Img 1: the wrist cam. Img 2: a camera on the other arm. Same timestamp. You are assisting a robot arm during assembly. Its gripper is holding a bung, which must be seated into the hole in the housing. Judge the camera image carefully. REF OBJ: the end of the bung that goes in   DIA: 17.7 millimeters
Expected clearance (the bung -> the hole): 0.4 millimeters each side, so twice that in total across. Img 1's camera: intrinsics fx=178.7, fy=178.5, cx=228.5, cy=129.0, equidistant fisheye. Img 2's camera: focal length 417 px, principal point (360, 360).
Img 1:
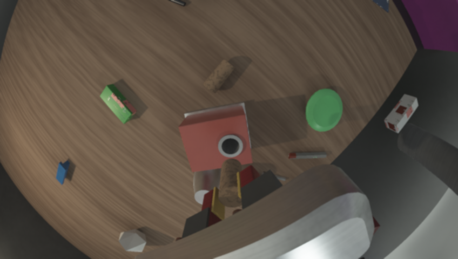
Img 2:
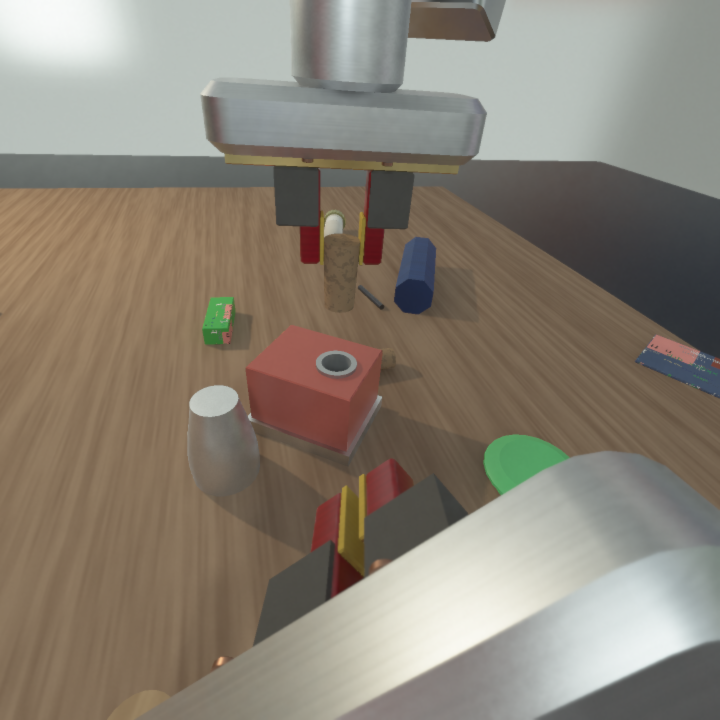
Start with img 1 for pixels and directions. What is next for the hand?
It's lined up and straight, so push it straight in.
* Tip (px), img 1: (231, 167)
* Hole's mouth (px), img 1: (230, 146)
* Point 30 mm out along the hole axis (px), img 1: (231, 161)
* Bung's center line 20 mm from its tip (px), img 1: (232, 181)
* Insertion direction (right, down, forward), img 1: [-0.01, -0.34, 0.94]
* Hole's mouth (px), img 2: (336, 362)
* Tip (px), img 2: (339, 305)
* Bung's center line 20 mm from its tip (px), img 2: (340, 272)
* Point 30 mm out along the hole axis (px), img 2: (338, 321)
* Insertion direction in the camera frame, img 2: [-0.06, 0.80, 0.59]
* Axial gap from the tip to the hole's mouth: 40.5 mm
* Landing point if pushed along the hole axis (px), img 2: (336, 362)
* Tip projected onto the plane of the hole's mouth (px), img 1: (230, 146)

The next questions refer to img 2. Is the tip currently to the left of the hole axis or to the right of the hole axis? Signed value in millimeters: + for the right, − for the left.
0.3
